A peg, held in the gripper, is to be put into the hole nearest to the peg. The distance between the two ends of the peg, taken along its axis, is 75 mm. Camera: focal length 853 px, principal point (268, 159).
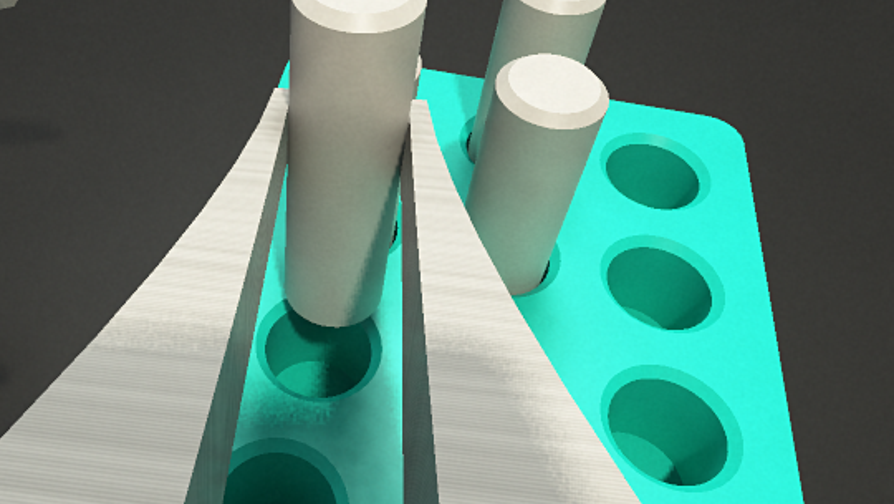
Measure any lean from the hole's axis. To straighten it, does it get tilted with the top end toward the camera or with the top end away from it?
Top toward
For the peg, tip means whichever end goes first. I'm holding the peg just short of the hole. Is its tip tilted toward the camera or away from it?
Toward the camera.
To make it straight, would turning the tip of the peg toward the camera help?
No
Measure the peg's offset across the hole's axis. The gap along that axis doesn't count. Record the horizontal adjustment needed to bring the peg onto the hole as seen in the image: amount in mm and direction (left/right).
2 mm left
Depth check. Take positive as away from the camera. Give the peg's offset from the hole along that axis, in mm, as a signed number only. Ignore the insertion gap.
+10
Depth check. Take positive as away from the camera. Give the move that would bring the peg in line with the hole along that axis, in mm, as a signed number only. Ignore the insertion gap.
-10
